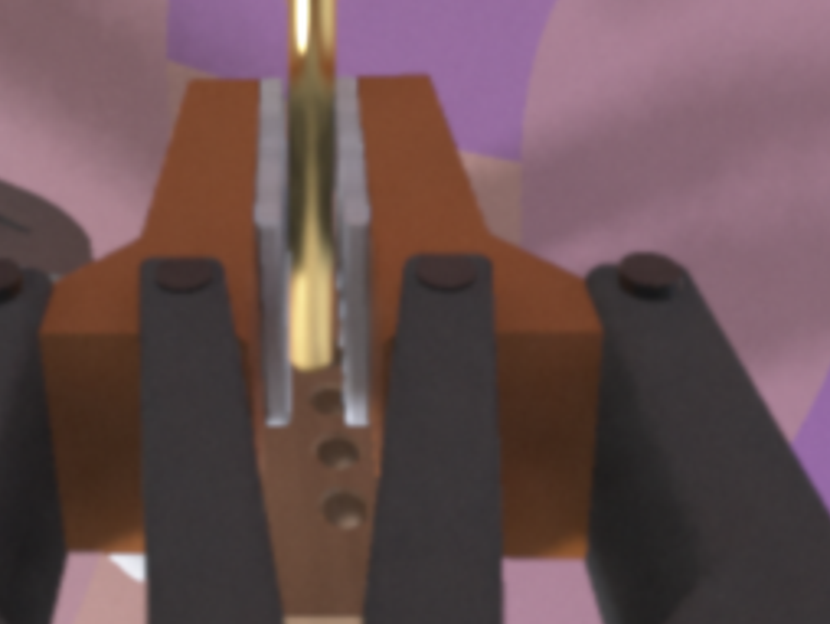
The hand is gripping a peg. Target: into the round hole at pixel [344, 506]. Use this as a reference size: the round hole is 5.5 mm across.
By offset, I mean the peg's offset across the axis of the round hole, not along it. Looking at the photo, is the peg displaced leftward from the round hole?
Yes

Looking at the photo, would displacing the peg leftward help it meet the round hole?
No

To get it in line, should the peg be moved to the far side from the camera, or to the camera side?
To the camera side, 2 mm.

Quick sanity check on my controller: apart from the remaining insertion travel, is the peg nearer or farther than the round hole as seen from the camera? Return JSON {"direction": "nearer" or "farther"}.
{"direction": "farther"}

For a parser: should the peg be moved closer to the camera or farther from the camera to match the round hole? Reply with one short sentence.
It should be moved closer to the camera.
